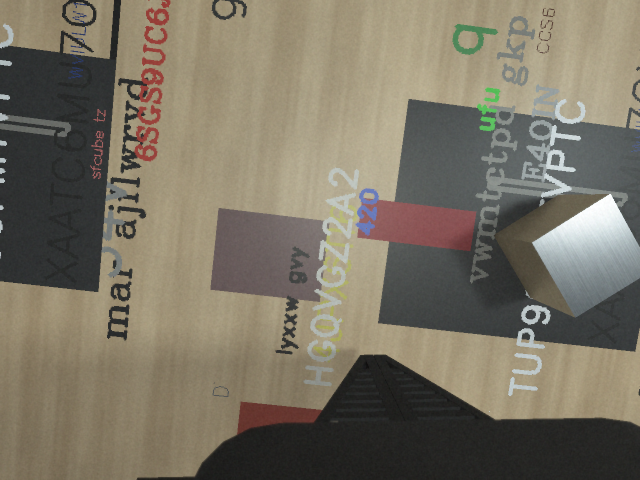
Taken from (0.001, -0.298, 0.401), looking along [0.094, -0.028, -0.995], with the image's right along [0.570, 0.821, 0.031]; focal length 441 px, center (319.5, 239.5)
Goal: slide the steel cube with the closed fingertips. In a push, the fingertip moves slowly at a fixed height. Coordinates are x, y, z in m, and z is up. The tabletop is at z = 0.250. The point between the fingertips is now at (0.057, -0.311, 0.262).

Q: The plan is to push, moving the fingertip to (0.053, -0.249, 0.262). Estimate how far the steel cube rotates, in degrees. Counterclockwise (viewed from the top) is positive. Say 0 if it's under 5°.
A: -25

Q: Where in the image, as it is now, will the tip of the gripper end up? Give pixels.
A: (524, 245)

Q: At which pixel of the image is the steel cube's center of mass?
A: (566, 251)

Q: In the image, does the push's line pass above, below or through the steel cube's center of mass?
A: Above it
